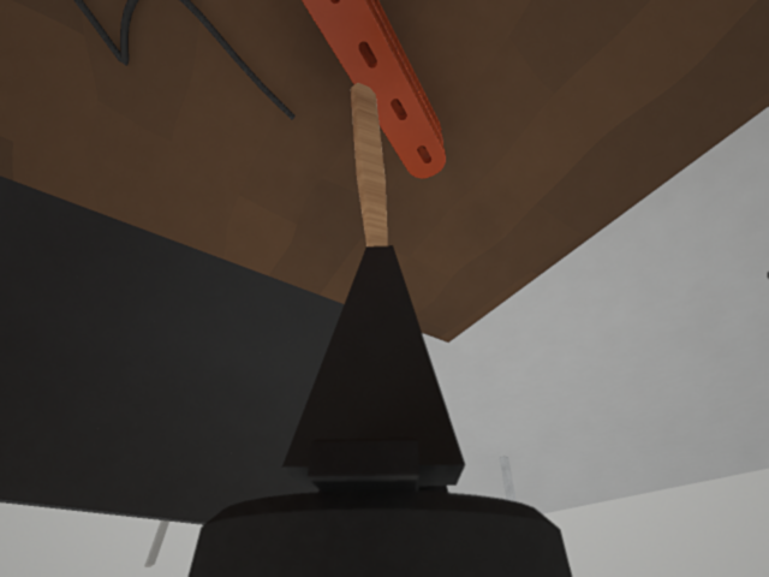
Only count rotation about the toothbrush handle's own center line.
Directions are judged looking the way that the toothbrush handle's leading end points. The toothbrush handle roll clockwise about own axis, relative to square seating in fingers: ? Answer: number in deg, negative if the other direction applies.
29.5
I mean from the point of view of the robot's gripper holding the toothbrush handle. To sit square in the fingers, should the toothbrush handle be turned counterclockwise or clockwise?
counterclockwise
